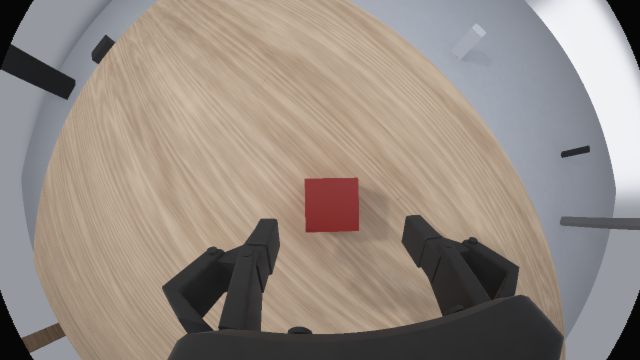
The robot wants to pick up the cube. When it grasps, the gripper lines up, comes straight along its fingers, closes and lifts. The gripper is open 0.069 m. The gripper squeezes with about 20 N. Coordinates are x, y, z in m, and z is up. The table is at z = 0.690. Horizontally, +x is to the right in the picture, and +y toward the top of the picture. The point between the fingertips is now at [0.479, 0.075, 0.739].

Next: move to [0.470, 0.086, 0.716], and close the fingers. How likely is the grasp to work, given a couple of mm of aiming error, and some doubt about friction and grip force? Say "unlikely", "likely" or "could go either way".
likely
